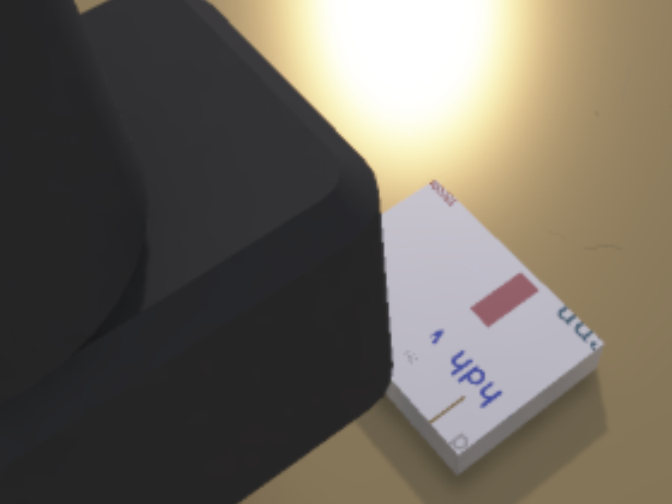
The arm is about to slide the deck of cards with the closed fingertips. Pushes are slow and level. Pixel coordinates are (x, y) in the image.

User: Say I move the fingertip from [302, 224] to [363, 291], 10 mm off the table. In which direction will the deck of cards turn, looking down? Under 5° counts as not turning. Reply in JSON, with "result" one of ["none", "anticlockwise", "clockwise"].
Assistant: {"result": "anticlockwise"}
